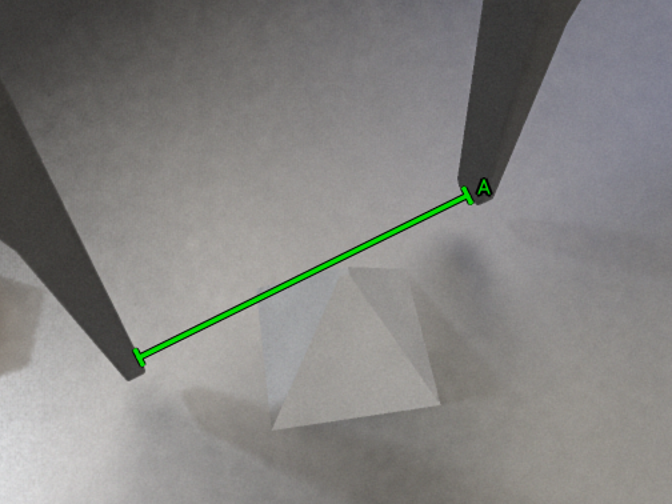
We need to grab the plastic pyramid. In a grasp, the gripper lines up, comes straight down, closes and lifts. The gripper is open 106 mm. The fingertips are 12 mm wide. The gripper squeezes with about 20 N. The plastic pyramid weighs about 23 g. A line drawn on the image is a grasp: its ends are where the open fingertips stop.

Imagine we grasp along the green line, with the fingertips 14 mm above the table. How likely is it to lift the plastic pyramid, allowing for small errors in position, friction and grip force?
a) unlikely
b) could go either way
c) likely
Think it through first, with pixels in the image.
Open fingertips: (139, 357) and (467, 195)
Way in: clear.
The fingers overlap it by 9 mm from their tips.
They meet a corner or a slope.
That's too steep for friction to hold.
Answer: a
